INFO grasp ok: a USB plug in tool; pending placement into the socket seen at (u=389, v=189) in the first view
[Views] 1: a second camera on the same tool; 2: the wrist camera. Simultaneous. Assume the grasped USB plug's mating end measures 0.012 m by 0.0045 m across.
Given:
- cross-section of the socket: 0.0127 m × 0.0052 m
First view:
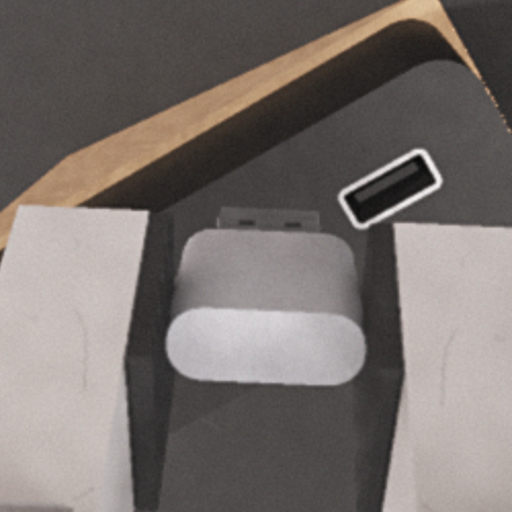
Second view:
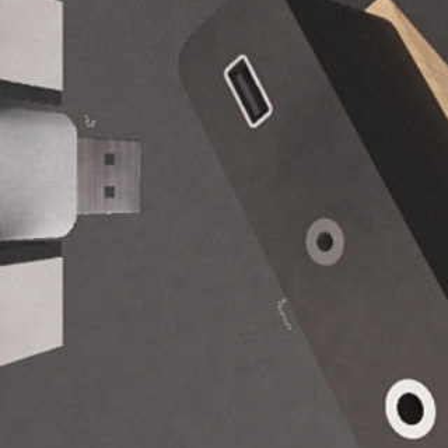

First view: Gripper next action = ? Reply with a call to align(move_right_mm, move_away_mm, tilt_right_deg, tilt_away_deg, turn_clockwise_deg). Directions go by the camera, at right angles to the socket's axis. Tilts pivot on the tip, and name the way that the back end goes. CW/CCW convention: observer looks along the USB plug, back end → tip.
align(16.2, 5.2, 0, 0, -33)
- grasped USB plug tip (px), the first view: (269, 226)
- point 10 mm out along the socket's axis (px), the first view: (396, 211)
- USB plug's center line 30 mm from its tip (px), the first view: (266, 327)
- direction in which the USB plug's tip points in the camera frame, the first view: [0.01, -0.27, 0.96]
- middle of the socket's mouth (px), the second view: (248, 91)
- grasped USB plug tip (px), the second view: (131, 176)
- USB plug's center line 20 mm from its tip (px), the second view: (8, 174)
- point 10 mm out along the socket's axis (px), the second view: (206, 84)
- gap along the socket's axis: 24.0 mm
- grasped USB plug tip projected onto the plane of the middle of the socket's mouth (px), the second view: (240, 178)
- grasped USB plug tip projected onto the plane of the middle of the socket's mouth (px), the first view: (270, 171)
